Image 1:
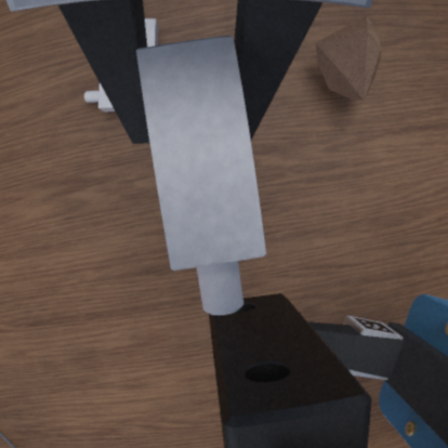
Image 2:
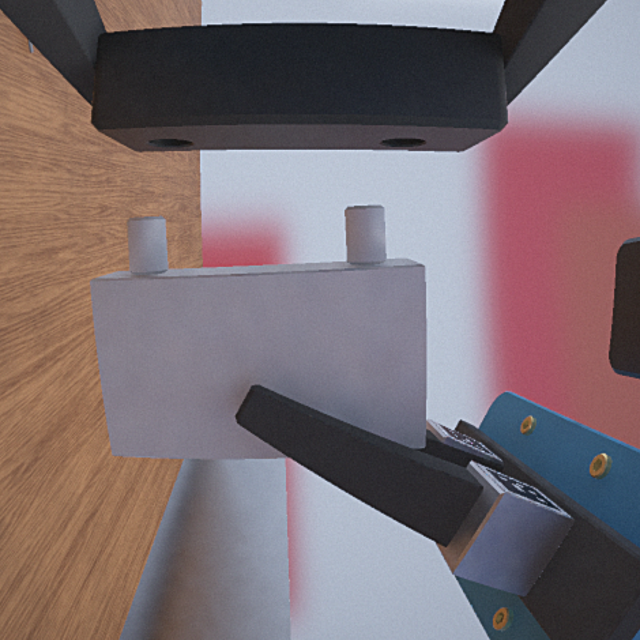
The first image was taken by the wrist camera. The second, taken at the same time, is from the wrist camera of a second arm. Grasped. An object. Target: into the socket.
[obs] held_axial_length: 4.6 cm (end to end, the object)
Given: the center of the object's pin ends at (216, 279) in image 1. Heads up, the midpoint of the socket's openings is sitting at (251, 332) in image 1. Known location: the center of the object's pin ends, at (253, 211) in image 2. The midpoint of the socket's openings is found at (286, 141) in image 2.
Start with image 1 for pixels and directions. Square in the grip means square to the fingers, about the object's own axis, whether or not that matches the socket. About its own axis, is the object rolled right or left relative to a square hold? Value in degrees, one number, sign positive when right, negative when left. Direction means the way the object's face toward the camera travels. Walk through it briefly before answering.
Across its leading end, its midline runs from (201, 281) to (232, 276)
Square in the fingers, that would run from (201, 281) to (232, 276)
So it's rolled about 0°
Final answer: 0
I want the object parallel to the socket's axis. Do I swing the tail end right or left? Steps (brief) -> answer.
Leading end at (216, 279)
30 mm back along its center line: (197, 149)
If it were straight, that would be at (203, 149)
The difference has a component of 5.6 px left
At about 4.45 px/mm, that's 5.6 / 4.45 = 1.3 mm
Its tail end leans asin(1.3 / 30) = 2° that way, so its leading end points right
Final answer: Right
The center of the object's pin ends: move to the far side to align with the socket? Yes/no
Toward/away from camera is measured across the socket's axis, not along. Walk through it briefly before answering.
Image 1: leading end at (216, 279), socket at (251, 332)
Image 2: leading end at (253, 211), socket at (286, 141)
Let g be the gap along the axis, d the offset away from image 1's camera, and s the offset to the right in image 1
s ≈ -6.8 mm
In image 1 it looks 12.9 mm out along the axis: 0.94 g + 0.35 d + 0.01 s = 12.9
In image 2 it looks -6.1 mm across the axis (right is positive): -1.0 d + 0.04 s = -6.1
Solving: g = 11.6 mm, d = 5.8 mm
Final answer: No
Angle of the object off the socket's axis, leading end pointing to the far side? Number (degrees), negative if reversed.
+3
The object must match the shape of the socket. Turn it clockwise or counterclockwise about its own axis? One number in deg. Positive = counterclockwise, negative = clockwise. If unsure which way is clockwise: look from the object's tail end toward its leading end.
0
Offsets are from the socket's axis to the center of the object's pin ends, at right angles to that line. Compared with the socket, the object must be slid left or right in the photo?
Right
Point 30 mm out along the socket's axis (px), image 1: (239, 198)
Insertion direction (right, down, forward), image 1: [0.11, 0.99, 0.12]
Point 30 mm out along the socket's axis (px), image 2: (285, 314)
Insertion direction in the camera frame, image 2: [0.00, -1.00, 0.02]
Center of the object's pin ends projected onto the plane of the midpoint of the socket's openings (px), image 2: (253, 148)
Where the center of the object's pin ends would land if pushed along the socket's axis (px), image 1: (221, 326)
